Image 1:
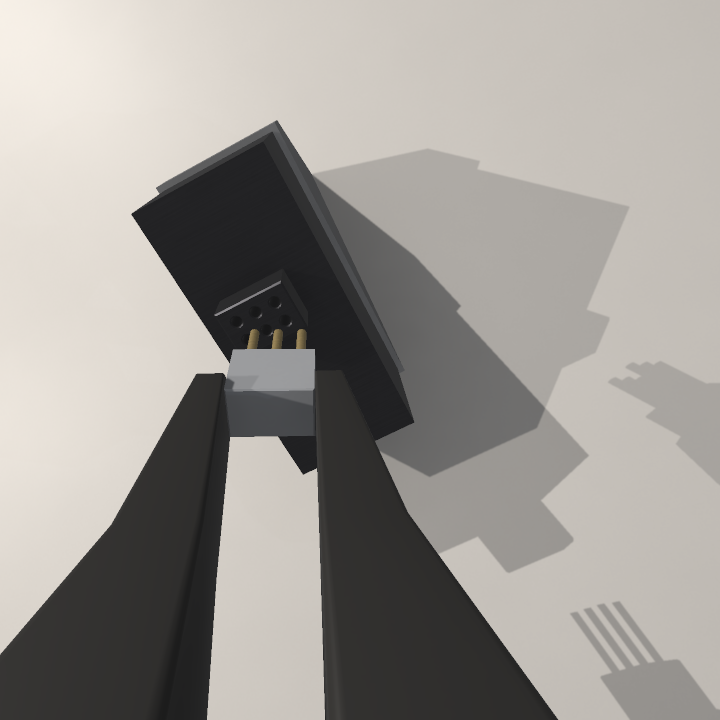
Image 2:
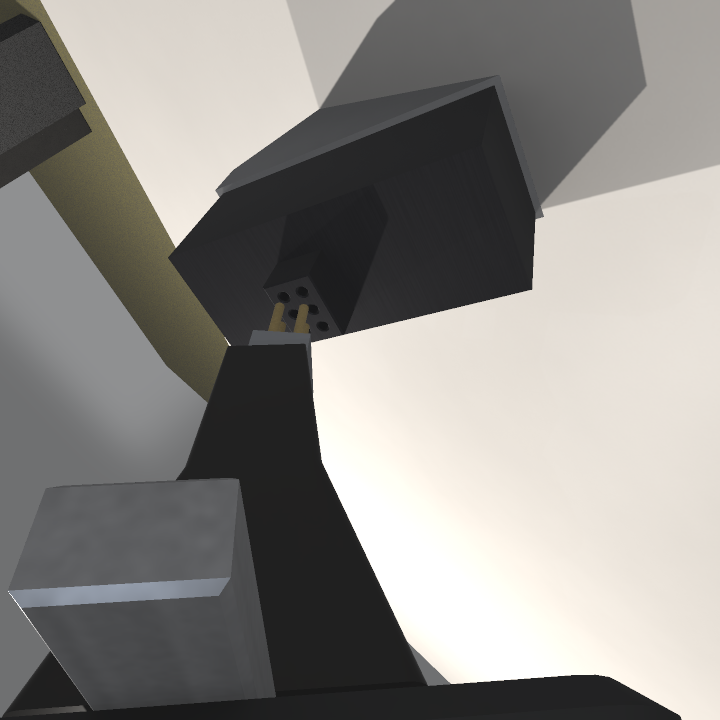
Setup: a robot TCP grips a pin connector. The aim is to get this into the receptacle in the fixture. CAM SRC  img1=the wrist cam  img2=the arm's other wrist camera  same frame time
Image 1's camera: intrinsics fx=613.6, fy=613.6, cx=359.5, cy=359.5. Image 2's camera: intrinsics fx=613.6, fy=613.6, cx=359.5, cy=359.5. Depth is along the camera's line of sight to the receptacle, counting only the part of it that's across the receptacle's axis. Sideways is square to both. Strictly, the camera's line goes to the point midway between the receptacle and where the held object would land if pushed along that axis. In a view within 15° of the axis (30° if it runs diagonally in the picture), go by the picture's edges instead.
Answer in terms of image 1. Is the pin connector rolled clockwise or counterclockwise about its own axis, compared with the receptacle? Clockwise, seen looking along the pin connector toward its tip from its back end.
Clockwise
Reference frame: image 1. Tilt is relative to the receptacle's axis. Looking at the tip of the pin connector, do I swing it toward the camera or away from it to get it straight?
Away
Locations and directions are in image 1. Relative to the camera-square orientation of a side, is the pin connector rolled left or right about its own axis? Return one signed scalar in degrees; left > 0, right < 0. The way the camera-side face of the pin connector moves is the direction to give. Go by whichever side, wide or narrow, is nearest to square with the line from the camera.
+8
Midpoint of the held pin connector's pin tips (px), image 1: (278, 343)
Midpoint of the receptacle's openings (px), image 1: (261, 321)
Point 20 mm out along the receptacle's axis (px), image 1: (254, 355)
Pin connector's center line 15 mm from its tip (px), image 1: (274, 382)
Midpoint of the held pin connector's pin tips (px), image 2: (293, 325)
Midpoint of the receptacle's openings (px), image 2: (303, 312)
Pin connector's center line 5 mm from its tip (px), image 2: (289, 341)
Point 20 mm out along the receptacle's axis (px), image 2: (275, 368)
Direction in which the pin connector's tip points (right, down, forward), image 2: [0.07, -0.68, 0.73]
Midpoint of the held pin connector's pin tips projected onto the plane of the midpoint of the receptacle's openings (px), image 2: (307, 296)
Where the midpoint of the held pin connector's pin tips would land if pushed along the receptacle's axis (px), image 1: (281, 325)
